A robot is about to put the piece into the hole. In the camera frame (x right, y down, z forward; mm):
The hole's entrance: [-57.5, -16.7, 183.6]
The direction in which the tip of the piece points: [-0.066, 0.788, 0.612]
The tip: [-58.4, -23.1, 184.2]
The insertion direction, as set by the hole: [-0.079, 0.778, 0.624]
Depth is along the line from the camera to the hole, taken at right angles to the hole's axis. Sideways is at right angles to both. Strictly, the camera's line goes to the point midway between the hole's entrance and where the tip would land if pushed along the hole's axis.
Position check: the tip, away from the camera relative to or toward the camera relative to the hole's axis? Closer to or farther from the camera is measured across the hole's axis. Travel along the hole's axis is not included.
Away
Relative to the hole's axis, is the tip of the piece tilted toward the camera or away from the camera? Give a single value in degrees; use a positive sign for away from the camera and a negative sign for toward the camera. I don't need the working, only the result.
-1.0
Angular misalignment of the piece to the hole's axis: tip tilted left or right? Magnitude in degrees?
Right, 0.4 deg
